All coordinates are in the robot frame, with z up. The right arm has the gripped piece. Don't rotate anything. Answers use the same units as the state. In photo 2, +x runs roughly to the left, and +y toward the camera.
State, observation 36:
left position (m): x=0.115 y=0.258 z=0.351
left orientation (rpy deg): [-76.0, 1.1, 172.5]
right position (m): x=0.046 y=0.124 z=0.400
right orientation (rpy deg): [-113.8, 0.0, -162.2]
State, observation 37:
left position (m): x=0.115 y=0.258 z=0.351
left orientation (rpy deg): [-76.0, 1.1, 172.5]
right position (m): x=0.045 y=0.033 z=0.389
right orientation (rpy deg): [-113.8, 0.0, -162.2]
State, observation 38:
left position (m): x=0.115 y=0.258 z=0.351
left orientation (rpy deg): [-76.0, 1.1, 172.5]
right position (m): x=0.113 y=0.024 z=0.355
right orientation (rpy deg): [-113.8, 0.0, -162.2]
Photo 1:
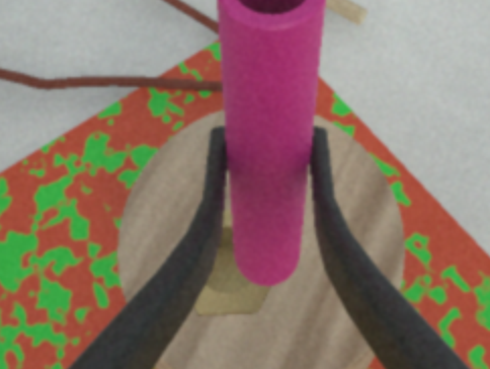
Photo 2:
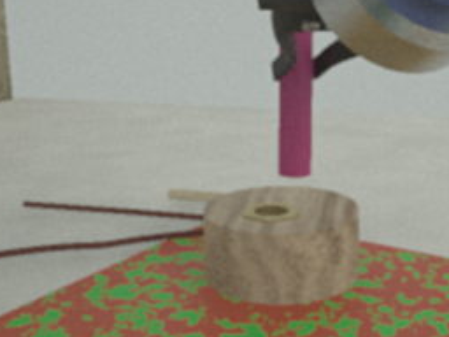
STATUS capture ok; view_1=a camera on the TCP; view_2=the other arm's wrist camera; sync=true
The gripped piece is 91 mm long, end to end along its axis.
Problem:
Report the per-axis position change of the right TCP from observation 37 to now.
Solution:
x=0.068 y=-0.009 z=-0.034
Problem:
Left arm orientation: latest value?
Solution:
[-76.0, 1.1, 172.5]
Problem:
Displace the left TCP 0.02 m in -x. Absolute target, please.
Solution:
x=0.095 y=0.258 z=0.351
